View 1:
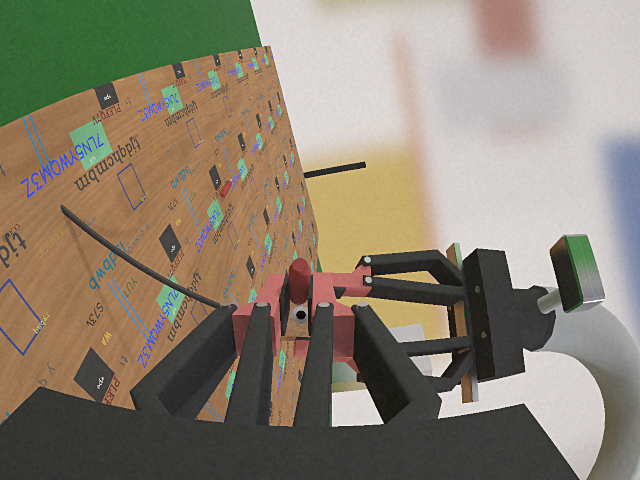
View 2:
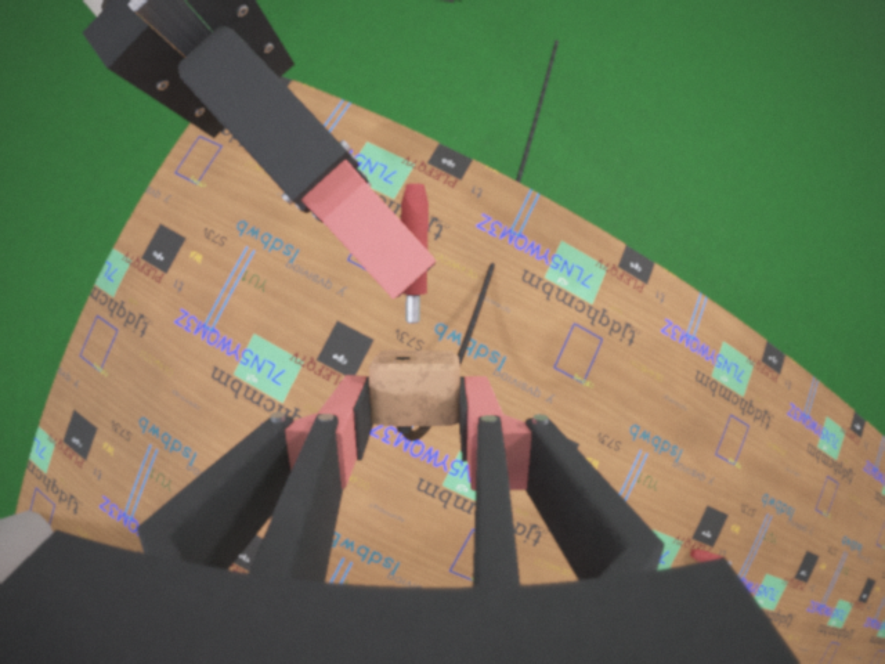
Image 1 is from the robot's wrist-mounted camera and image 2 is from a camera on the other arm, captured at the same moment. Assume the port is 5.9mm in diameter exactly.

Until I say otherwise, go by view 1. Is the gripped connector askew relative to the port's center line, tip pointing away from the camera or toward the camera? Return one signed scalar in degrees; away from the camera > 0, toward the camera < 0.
-1

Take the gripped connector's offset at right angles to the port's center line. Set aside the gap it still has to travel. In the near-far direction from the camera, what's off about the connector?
It's too far from the camera.
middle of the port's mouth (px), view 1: (300, 314)
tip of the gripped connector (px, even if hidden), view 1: (298, 302)
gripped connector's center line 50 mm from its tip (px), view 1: (299, 265)
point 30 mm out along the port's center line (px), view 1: (301, 299)
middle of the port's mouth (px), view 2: (402, 358)
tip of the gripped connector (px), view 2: (412, 323)
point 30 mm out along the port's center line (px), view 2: (401, 277)
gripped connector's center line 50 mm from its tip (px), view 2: (415, 187)
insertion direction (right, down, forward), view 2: [0.00, 0.99, 0.16]
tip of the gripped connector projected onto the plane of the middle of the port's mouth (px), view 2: (413, 357)
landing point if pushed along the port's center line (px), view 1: (298, 309)
